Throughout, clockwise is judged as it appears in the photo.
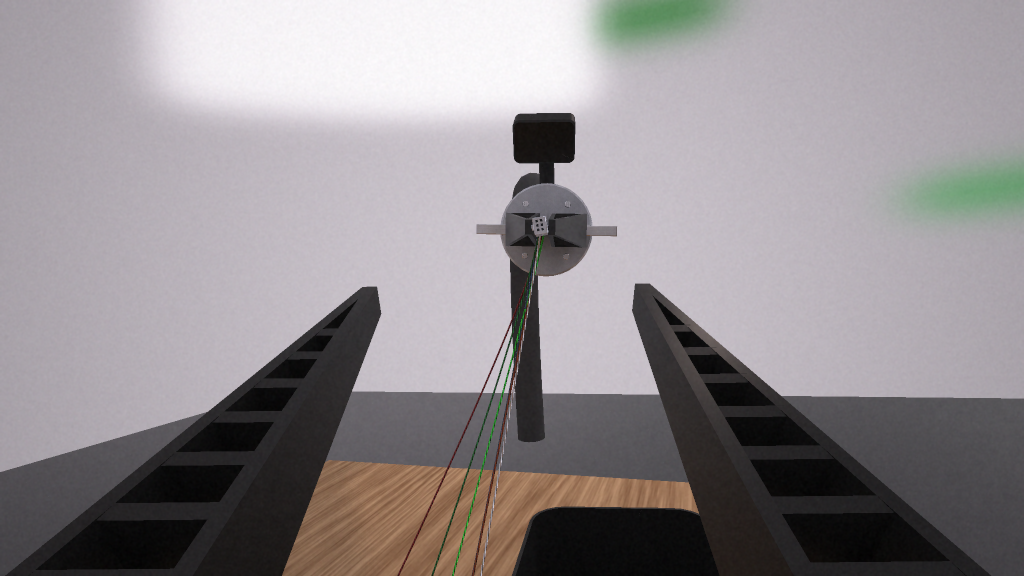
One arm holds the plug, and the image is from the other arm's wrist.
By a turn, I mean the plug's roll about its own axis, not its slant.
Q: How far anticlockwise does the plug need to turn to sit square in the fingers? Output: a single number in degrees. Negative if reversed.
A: -11
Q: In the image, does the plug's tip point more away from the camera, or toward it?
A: toward
